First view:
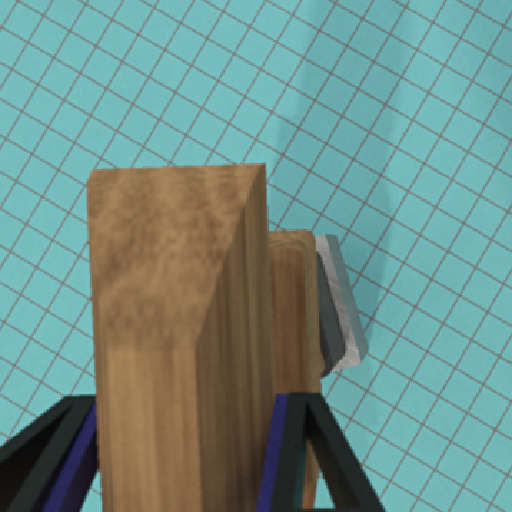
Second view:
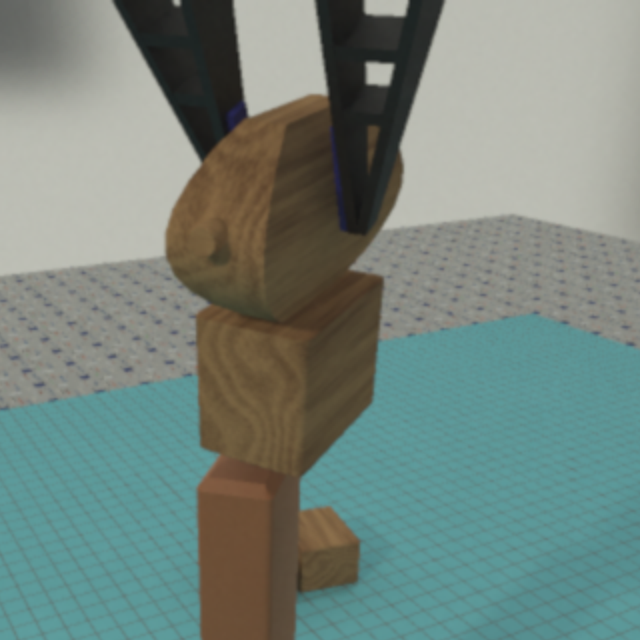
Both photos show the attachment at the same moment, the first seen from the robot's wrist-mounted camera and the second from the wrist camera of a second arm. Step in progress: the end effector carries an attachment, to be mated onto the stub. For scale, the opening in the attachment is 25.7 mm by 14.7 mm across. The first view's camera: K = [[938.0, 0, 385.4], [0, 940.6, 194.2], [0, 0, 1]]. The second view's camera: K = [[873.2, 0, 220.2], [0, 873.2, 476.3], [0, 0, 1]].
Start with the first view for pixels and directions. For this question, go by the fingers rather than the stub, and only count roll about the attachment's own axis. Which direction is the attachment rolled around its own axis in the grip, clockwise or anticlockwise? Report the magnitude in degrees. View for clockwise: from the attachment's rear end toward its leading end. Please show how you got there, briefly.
Across its leading end, its midline runs from (171, 348) to (319, 342)
Square in the fingers, that would run from (171, 346) to (320, 344)
So it's rolled about 2° anticlockwise
Final answer: anticlockwise, 2 degrees

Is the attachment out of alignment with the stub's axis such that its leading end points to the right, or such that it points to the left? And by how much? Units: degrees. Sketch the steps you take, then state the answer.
Leading end at (245, 345)
50 mm back along its center line: (168, 467)
If it were straight, that would be at (132, 407)
The difference has a component of 35.6 px to the right
At about 11.61 px/mm, that's 35.6 / 11.61 = 3.1 mm
Its rear end leans asin(3.1 / 50) = 4° that way, so its leading end points to the left
Final answer: left, 4 degrees

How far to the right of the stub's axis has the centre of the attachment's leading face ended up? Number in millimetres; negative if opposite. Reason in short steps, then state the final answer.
Leading end at (245, 345), stub at (210, 356)
Gap along the axis ≈ 7.2 mm
Pushed straight on, it lands at (255, 340)
Its miss has a component of 45.0 px to the right
Scale that way ≈ 6.79 px/mm
Offset = 45.0 / 6.79 = 6.6 mm
Final answer: 6.6

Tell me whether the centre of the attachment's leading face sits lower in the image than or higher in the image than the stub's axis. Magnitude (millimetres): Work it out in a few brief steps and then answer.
Leading end at (245, 345), stub at (210, 356)
Gap along the axis ≈ 7.2 mm
Pushed straight on, it lands at (255, 340)
Its miss has a component of 16.8 px toward the top of the picture
Scale that way ≈ 6.91 px/mm
Offset = 16.8 / 6.91 = 2.4 mm
Final answer: higher, 2.4 mm

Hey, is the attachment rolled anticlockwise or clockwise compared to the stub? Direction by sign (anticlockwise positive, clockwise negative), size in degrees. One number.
-14

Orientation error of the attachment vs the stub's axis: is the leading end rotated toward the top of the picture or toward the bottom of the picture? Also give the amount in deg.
up, 6 degrees

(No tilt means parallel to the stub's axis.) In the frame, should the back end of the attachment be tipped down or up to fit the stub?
up
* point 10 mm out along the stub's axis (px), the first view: (193, 365)
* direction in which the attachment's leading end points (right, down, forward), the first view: [-0.02, -0.05, 1.00]
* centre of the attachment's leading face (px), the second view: (289, 423)
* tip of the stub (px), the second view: (251, 455)
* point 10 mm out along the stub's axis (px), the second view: (251, 406)
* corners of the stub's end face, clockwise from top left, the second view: (239, 430), (293, 436), (265, 485), (205, 477)
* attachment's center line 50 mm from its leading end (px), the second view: (298, 137)
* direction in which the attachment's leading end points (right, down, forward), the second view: [0.02, 0.83, 0.55]
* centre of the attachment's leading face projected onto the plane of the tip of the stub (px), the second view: (288, 459)
